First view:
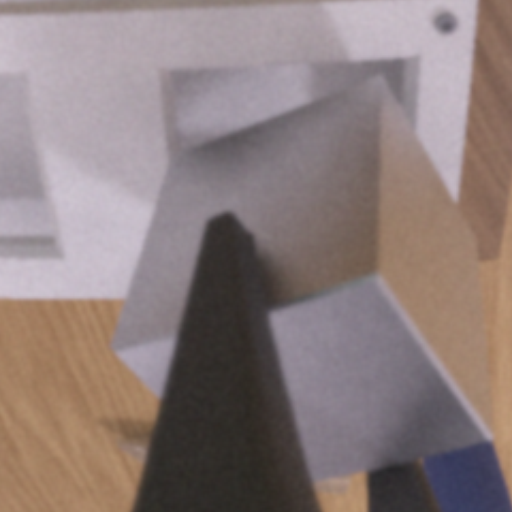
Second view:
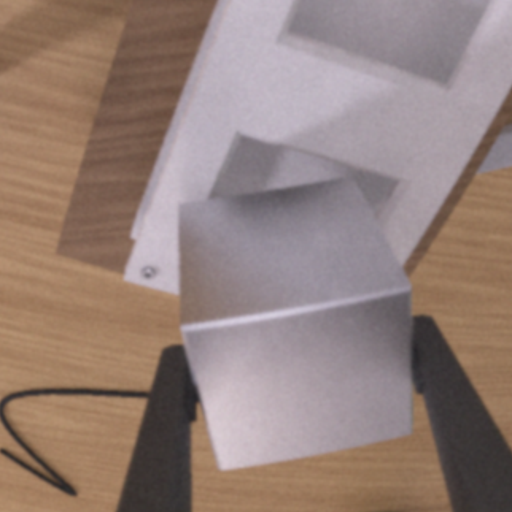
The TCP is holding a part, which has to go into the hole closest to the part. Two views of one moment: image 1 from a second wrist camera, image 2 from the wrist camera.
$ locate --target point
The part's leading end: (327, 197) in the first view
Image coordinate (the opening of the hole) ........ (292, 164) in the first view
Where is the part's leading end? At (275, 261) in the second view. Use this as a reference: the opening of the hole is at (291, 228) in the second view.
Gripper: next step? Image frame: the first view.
Tilt the part's tail end 10° to the right, pivoting on its leading end. Turn it 28° clockwise, as seen from its tail end. Shift the part 5.6 mm to the left and 3.2 mm toward the viewer. Then push it straight in.
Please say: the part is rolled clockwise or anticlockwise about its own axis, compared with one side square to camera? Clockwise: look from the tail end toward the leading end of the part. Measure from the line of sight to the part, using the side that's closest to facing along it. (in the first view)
anticlockwise
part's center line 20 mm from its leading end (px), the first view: (320, 273)
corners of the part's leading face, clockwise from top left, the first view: (177, 154), (380, 76), (471, 234), (284, 295)
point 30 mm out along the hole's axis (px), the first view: (306, 275)
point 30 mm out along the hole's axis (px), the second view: (302, 311)
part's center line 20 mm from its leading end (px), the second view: (287, 308)
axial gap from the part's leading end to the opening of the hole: 7.6 mm
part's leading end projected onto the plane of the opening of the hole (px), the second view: (273, 242)
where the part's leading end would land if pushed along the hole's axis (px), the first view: (323, 172)
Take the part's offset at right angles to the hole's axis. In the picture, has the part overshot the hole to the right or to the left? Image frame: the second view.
It has overshot to the left.
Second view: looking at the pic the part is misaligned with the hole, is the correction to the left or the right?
to the right
